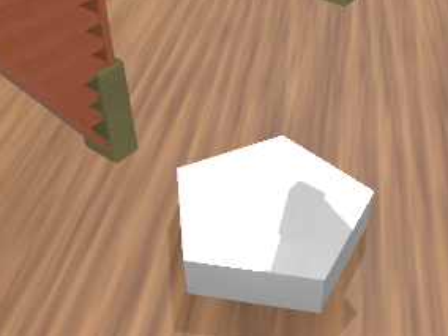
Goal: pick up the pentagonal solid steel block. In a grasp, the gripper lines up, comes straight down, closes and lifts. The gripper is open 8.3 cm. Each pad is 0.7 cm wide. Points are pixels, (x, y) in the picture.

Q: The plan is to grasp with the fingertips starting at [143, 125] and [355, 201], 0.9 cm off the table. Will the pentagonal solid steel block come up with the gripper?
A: No.
